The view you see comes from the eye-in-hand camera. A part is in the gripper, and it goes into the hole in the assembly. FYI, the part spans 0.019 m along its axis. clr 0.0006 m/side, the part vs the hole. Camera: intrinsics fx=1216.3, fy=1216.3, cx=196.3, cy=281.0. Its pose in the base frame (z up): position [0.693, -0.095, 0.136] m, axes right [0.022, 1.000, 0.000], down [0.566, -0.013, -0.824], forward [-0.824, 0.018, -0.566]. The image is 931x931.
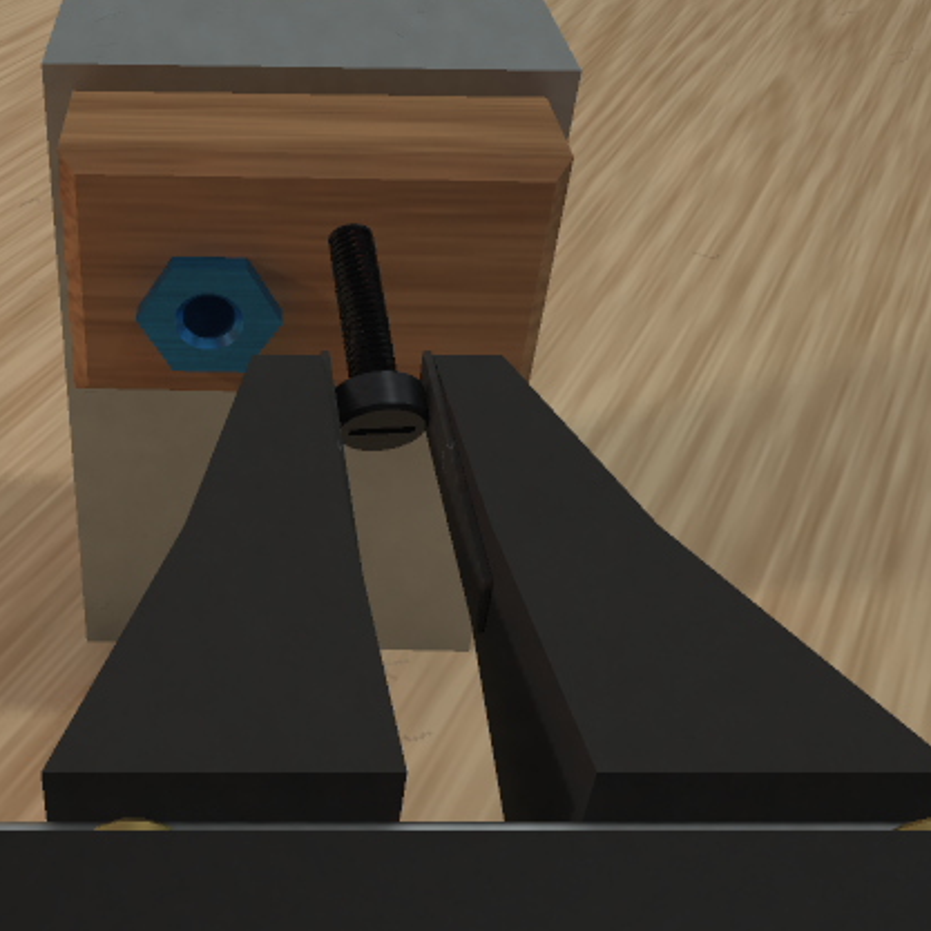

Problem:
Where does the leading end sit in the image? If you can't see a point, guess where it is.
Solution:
[350, 236]
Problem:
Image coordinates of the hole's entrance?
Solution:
[208, 322]
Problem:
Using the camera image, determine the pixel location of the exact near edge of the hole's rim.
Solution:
[207, 300]
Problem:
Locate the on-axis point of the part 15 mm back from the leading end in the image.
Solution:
[374, 386]
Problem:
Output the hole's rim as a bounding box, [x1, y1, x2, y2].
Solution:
[182, 300, 235, 343]
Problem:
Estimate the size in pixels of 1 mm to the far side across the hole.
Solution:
8.4
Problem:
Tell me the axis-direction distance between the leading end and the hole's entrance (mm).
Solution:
4.2 mm
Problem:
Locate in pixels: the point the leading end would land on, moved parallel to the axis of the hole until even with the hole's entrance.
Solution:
[346, 211]
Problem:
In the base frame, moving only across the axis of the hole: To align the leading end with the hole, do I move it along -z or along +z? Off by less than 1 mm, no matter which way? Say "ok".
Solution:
-z
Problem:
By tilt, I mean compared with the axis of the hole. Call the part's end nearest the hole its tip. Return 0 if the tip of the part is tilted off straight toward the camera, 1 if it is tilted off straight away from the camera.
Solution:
0
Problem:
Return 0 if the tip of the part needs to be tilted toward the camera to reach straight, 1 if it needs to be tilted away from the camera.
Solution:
1
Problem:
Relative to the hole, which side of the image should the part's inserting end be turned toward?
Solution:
Right
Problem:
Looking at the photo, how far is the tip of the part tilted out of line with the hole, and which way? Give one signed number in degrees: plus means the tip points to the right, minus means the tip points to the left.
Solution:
-4°
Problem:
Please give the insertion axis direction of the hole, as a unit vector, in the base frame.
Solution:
[-1.00, 0.05, 0.00]
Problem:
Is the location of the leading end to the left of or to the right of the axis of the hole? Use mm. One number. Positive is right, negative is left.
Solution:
+13.1
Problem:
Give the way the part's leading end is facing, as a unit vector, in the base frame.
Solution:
[-0.94, -0.04, 0.35]
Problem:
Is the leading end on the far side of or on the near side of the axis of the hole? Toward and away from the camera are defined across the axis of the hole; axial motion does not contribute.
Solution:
near side
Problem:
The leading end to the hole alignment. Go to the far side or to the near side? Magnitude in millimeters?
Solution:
far side, 11.8 mm
